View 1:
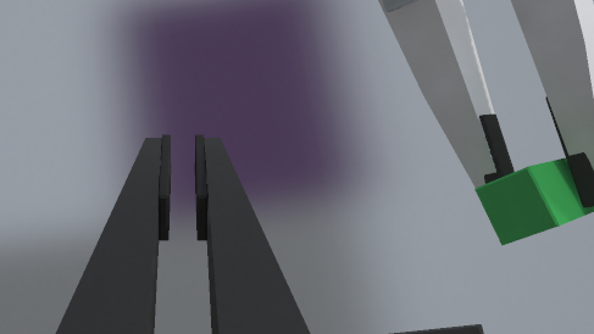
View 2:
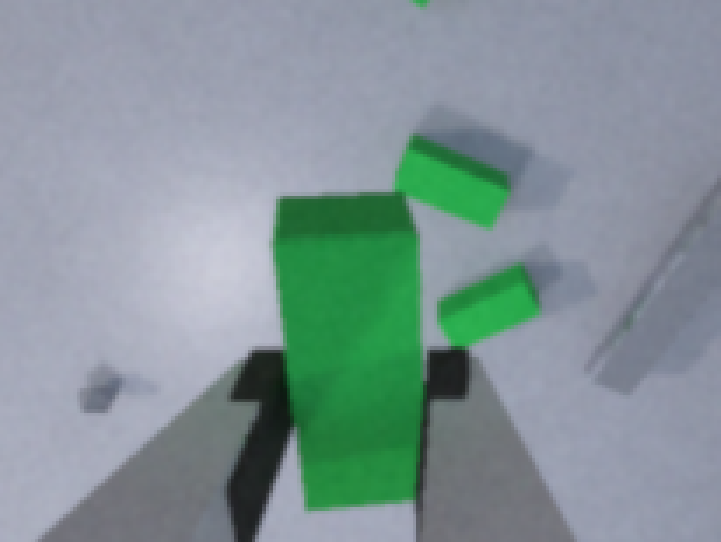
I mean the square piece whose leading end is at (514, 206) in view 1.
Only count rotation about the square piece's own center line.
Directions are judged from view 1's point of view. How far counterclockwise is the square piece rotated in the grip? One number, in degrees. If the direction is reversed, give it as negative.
9
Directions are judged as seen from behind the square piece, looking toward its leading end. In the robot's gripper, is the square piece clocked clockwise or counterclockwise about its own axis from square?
Clockwise
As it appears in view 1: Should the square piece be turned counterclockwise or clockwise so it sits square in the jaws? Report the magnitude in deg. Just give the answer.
9 deg clockwise
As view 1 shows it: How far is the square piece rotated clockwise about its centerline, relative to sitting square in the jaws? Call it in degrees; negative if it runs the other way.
-9
